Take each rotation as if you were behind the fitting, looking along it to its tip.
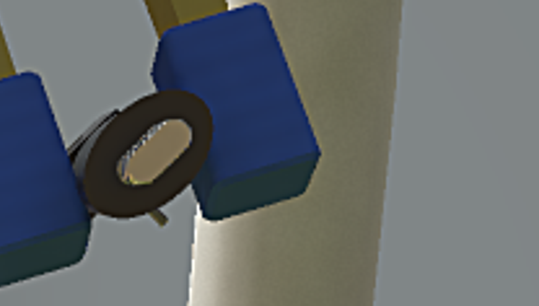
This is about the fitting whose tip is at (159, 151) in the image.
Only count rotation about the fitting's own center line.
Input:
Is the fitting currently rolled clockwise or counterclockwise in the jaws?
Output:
clockwise
